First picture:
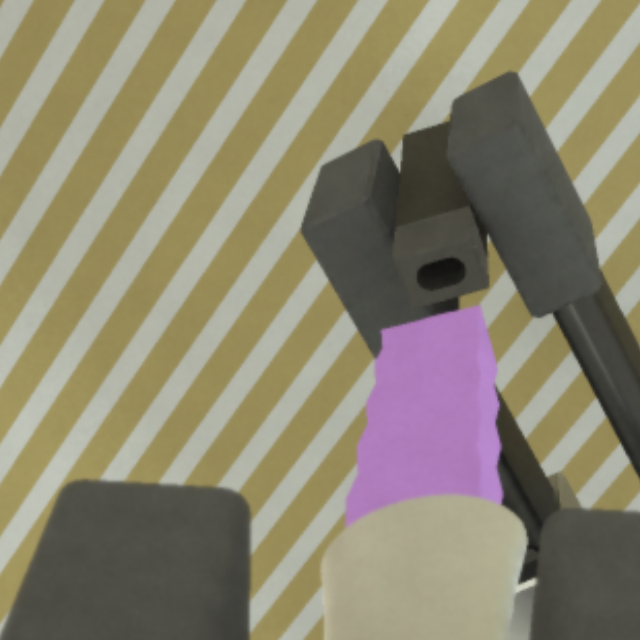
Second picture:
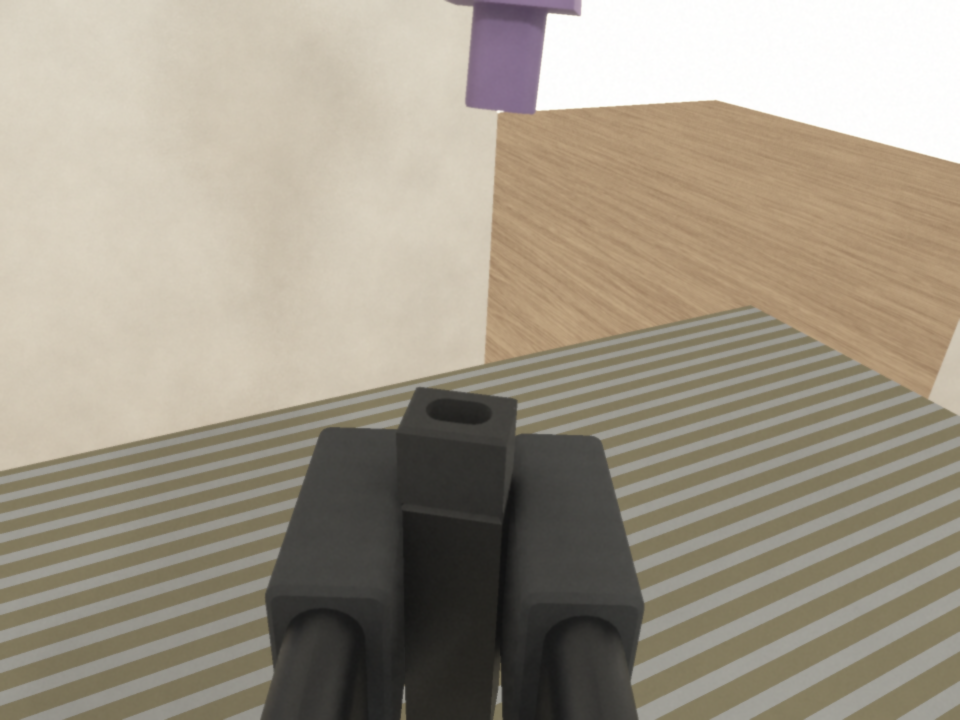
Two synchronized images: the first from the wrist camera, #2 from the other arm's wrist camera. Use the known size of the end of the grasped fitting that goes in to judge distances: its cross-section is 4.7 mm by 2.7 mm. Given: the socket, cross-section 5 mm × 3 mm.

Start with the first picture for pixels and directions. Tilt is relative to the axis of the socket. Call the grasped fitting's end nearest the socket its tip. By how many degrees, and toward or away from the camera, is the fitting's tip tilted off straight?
10 degrees, away from the camera.
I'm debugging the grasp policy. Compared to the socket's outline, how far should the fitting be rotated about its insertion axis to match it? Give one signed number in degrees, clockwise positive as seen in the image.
-2°
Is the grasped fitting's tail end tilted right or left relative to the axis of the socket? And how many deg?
left, 1°
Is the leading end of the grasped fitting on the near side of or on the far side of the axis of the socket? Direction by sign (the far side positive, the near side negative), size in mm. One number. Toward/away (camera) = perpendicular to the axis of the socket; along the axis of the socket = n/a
-4.5
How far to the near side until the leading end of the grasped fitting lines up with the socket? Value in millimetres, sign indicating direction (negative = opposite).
-4.5
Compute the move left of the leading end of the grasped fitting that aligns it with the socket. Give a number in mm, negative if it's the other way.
0.1
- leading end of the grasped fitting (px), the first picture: (441, 329)
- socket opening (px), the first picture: (441, 274)
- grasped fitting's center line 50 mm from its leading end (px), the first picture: (421, 584)
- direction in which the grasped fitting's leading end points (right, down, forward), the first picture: [0.01, -0.32, 0.95]
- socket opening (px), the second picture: (459, 411)
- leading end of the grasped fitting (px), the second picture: (500, 110)
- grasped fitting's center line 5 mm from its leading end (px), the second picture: (508, 26)
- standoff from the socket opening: 21.1 mm
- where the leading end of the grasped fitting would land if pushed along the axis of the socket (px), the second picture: (488, 383)
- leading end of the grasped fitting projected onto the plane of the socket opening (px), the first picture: (443, 231)
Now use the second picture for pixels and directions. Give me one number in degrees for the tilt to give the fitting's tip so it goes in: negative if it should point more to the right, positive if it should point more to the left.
-4°
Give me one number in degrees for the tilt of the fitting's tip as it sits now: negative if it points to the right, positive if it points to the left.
+4°
